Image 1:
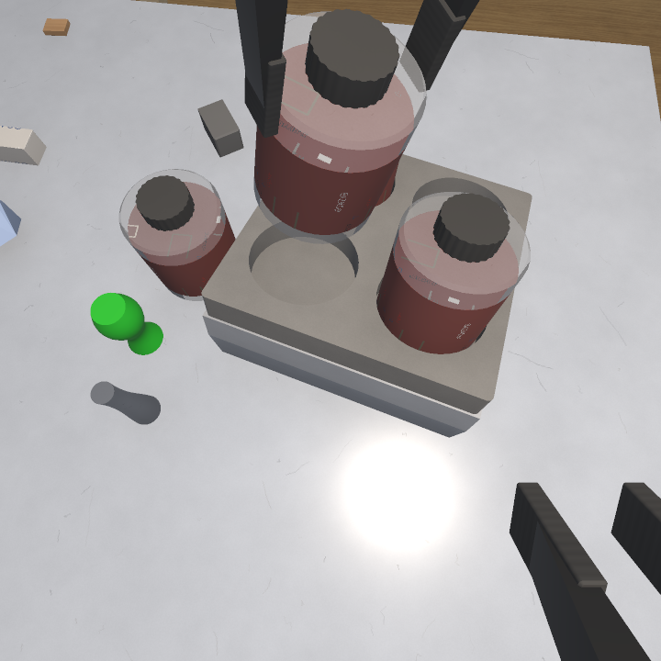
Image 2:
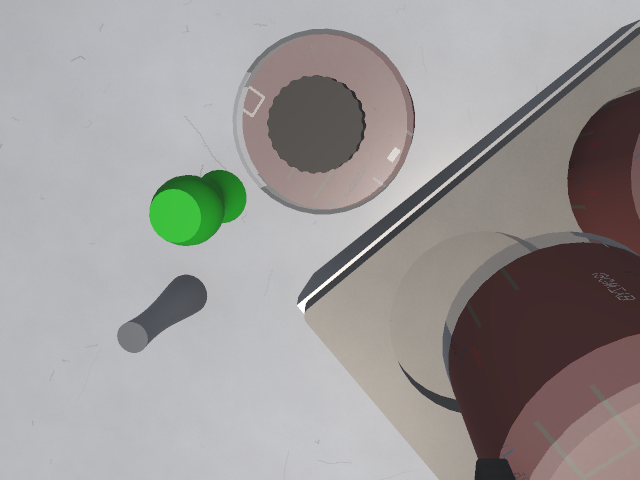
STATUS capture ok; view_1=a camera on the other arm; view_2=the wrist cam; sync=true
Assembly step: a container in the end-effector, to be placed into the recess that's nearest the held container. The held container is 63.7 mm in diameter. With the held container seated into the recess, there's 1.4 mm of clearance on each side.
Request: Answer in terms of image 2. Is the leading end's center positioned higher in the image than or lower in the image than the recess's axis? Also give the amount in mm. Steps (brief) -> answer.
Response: Leading end at (552, 336), recess at (483, 324)
Gap along the axis ≈ 45.8 mm
Pushed straight in, it lands at (505, 308)
Its miss has a component of 15.6 px toward the top of the picture
Scale that way ≈ 2.78 px/mm
Offset = 15.6 / 2.78 = 5.6 mm
Answer: Higher, 5.6 mm
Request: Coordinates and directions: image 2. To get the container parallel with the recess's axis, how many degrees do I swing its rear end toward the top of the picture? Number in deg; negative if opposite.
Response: 15
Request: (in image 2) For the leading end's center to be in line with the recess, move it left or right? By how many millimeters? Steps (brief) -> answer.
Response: Leading end at (552, 336), recess at (483, 324)
Gap along the axis ≈ 45.8 mm
Pushed straight in, it lands at (505, 308)
Its miss has a component of 22.0 px right
Scale that way ≈ 2.8 px/mm
Offset = 22.0 / 2.8 = 7.9 mm
Answer: Left, 7.9 mm
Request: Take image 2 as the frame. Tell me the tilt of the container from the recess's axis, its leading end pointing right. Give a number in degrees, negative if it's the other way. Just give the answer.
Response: 0
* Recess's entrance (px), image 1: (304, 259)
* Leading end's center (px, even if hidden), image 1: (314, 191)
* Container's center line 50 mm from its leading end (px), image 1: (333, 122)
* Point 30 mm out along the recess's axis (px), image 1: (305, 224)
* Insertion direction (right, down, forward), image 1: [-0.08, 0.50, 0.86]
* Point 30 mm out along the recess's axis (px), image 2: (508, 343)
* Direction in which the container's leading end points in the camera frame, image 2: [0.00, -0.31, 0.95]
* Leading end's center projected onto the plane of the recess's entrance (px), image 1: (311, 248)
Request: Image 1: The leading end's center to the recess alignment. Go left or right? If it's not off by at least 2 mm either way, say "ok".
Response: Left
